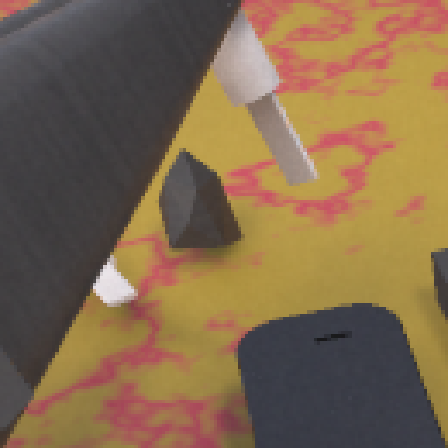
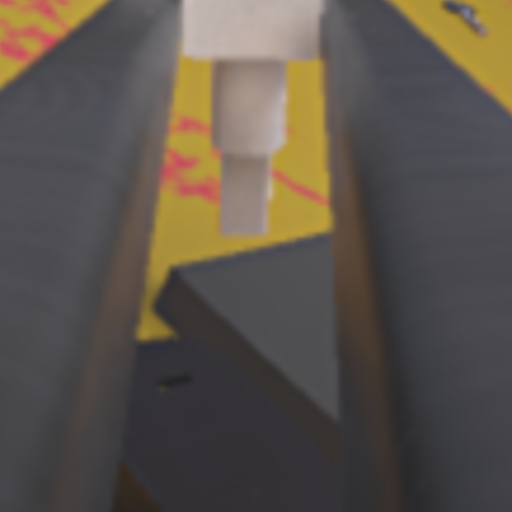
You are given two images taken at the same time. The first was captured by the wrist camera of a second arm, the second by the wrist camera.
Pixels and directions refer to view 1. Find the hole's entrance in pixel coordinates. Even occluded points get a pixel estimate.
[332, 337]
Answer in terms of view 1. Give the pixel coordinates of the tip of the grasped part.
[304, 180]
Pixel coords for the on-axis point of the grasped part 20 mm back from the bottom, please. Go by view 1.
[238, 61]
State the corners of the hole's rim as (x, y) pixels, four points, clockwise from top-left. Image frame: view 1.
[313, 338], [350, 331], [352, 335], [314, 343]
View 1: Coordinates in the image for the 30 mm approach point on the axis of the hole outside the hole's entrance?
[302, 170]
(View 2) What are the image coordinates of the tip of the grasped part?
[242, 232]
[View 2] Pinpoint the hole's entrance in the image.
[175, 381]
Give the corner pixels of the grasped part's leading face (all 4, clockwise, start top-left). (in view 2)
[219, 229], [266, 231], [266, 236], [219, 234]
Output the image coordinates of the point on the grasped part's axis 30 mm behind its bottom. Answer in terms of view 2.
[250, 38]
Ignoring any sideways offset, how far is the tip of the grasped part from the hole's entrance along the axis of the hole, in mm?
28 mm
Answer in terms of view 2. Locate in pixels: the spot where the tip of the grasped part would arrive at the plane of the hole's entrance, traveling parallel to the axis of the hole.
[170, 375]
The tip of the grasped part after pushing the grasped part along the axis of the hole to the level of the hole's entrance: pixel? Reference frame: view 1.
[332, 333]
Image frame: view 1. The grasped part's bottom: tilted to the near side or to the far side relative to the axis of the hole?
near side
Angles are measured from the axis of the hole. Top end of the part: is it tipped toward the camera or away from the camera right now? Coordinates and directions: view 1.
away
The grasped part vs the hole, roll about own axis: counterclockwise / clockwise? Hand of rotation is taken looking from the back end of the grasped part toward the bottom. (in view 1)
clockwise
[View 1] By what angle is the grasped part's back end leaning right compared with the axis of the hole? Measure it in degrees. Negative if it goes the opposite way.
-19
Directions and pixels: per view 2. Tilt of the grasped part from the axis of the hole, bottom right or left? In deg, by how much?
right, 17°
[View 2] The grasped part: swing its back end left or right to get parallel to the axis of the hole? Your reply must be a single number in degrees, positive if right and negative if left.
+17
